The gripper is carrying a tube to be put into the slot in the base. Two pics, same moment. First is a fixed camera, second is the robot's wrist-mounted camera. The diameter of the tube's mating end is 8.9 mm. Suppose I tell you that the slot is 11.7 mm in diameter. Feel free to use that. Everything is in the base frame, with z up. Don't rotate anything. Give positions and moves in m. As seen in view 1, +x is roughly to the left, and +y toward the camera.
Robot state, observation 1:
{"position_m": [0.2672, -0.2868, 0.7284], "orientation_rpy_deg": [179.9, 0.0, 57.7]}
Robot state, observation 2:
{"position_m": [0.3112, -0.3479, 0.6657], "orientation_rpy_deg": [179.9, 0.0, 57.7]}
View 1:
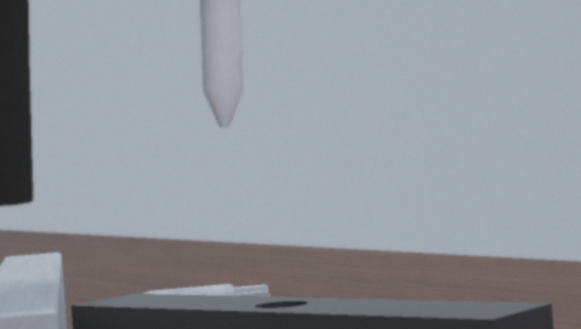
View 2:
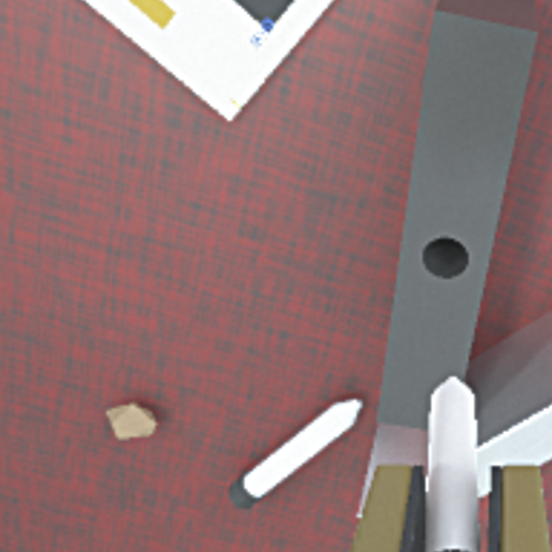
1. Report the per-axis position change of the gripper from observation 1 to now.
[0.0440, -0.0611, -0.0627]
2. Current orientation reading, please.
[179.9, 0.0, 57.7]
